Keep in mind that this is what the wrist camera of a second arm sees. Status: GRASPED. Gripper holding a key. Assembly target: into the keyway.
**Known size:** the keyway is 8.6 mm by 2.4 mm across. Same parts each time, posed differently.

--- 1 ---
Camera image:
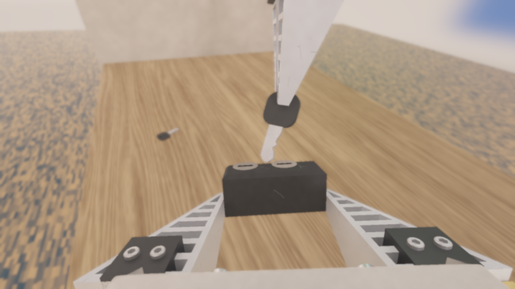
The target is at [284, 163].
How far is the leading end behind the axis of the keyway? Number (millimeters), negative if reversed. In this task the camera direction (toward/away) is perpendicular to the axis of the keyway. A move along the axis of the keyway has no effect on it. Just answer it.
-1.4
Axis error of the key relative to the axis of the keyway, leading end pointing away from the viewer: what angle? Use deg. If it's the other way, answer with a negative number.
-18
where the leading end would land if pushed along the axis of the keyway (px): [266, 165]
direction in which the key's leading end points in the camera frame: [-0.28, 0.96, -0.07]

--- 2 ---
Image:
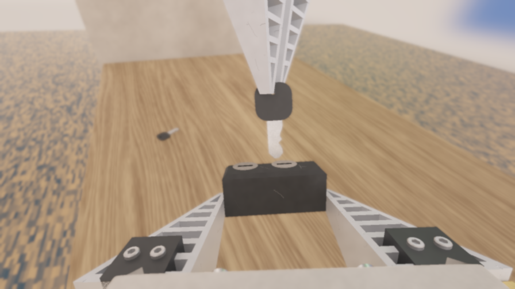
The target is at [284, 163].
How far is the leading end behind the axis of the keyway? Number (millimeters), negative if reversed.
0.1
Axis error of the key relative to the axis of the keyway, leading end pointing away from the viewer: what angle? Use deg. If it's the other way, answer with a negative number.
0
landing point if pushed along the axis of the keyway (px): [276, 163]
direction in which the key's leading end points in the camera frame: [0.07, 0.97, 0.22]

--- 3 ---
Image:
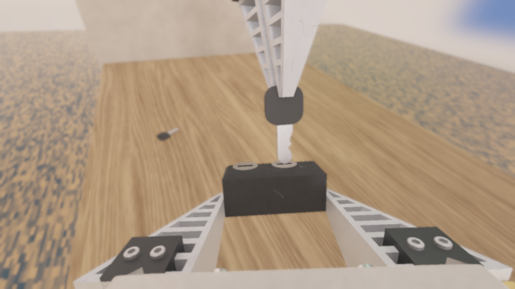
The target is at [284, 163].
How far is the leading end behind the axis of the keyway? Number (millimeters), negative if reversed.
-4.5
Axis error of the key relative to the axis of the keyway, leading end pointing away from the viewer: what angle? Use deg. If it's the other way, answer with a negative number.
2
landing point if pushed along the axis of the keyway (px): [284, 166]
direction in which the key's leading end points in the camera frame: [0.04, 0.97, 0.24]

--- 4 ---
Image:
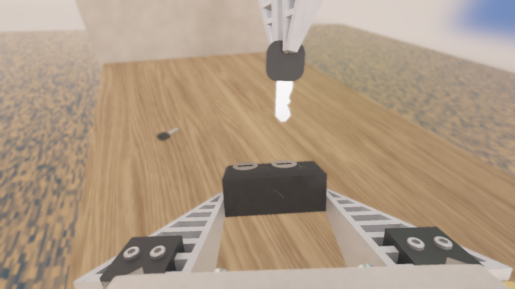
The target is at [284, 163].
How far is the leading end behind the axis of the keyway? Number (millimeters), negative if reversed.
2.3
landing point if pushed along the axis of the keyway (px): [283, 162]
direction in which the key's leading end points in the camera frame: [-0.02, 0.98, 0.22]

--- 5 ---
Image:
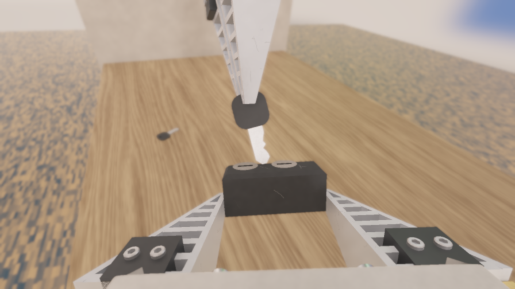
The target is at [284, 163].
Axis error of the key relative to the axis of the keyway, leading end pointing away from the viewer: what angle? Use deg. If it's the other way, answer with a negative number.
-10
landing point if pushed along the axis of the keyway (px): [264, 164]
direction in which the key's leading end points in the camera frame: [0.25, 0.97, 0.02]

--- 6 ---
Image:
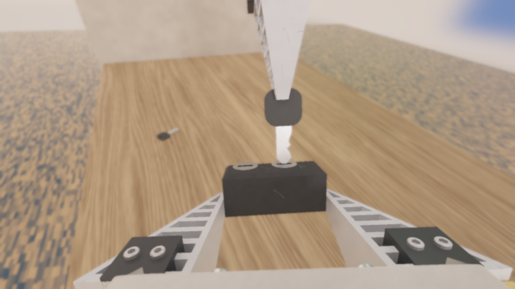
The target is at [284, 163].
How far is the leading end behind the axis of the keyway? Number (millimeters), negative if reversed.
0.0
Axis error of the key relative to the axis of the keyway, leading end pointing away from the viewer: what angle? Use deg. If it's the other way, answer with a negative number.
0
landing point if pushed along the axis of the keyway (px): [284, 163]
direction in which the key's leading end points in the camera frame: [0.05, 0.98, 0.22]

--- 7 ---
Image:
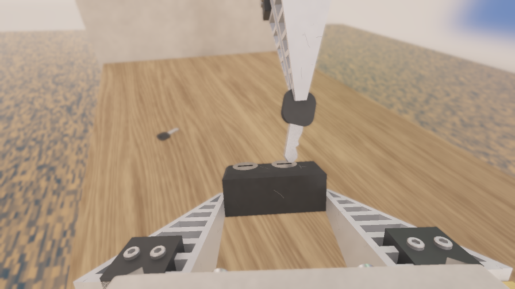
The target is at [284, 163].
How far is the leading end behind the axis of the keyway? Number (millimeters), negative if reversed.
-0.7
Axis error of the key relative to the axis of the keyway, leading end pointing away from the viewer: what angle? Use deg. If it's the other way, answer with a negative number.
-16
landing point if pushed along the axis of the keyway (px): [289, 164]
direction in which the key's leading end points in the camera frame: [-0.17, 0.98, -0.04]

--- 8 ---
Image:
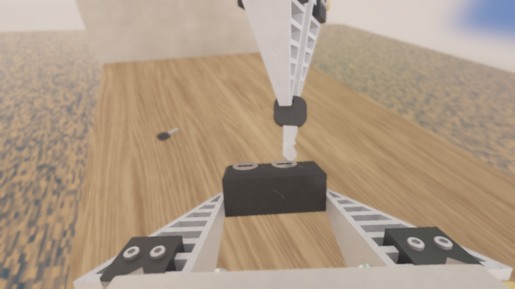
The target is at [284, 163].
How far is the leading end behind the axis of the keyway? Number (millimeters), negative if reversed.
0.6
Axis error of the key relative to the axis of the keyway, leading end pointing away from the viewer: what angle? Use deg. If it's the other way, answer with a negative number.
-30
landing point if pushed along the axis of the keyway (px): [290, 163]
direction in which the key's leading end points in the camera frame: [-0.04, 0.96, -0.29]
